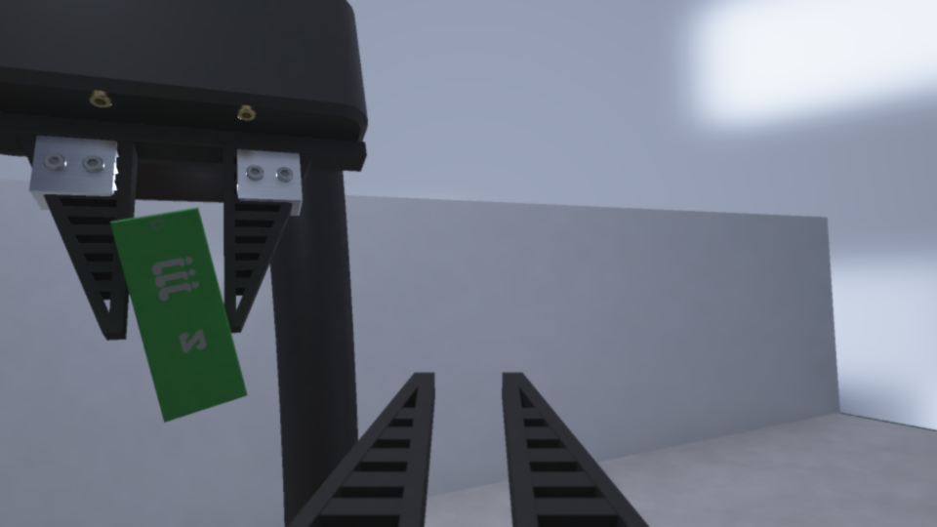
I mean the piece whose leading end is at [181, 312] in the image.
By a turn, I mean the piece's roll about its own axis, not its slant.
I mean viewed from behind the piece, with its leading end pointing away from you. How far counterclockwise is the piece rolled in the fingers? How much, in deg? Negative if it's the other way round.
-13

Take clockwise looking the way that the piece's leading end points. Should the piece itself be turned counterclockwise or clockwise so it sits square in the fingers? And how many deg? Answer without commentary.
13 degrees counterclockwise

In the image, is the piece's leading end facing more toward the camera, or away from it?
Toward
